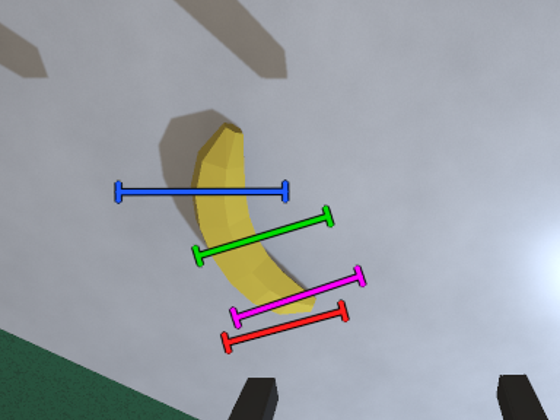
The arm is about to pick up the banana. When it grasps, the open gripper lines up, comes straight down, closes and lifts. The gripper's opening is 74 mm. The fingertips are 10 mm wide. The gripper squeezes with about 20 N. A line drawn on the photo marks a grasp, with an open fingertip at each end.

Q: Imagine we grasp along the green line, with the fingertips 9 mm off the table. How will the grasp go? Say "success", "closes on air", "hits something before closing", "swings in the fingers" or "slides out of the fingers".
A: success
